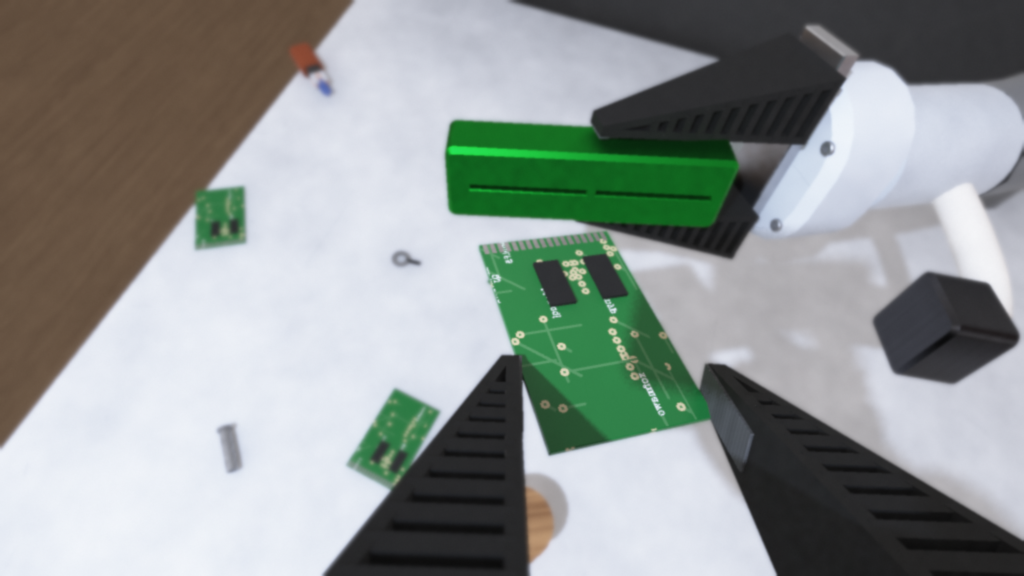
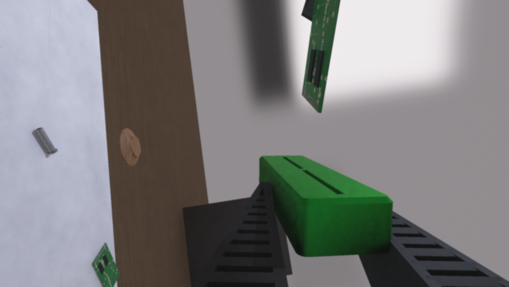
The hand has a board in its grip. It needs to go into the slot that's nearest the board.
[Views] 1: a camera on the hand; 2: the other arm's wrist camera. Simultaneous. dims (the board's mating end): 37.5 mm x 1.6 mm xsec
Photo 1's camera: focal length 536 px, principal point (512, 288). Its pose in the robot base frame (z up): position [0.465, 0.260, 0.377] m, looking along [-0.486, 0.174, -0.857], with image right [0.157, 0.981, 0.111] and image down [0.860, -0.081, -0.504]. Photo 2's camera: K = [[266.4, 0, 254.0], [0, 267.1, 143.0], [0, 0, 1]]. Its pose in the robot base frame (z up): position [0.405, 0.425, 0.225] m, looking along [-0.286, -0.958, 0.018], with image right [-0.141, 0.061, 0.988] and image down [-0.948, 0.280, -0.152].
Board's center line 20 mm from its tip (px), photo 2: (316, 60)

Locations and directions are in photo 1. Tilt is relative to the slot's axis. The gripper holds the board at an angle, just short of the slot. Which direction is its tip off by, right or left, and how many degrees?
Left, 17 degrees

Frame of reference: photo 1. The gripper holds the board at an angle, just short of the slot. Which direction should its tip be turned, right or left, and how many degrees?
Right, 17 degrees
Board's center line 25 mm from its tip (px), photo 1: (575, 306)
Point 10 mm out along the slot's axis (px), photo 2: (291, 142)
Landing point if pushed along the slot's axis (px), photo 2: (308, 163)
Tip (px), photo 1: (544, 239)

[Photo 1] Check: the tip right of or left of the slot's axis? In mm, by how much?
4.6 mm right
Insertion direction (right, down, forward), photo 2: [-0.01, 1.00, 0.09]
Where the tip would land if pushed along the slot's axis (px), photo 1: (542, 171)

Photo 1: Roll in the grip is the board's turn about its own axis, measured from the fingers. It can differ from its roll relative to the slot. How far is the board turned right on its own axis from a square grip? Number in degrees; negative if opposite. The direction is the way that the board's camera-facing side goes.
4
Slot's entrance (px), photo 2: (291, 162)

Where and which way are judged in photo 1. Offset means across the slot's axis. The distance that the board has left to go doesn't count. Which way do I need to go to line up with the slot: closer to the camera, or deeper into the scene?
Deeper into the scene.

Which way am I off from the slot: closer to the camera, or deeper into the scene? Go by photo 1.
Closer to the camera.
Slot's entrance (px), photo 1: (528, 190)
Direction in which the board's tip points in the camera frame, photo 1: [-0.27, -0.73, 0.63]
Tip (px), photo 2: (310, 103)

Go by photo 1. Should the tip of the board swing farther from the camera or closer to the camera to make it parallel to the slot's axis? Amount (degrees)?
1° closer
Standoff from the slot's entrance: 29.8 mm

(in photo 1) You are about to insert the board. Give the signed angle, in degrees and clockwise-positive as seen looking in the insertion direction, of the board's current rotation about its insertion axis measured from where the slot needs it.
+4°

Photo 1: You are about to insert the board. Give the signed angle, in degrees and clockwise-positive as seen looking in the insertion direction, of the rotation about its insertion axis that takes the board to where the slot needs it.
-4°
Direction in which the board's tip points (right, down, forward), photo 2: [-0.07, 0.93, 0.37]

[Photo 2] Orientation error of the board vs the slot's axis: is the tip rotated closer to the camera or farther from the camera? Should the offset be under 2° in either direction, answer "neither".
Farther

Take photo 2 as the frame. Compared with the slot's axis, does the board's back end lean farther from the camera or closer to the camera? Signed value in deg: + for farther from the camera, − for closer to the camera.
-16
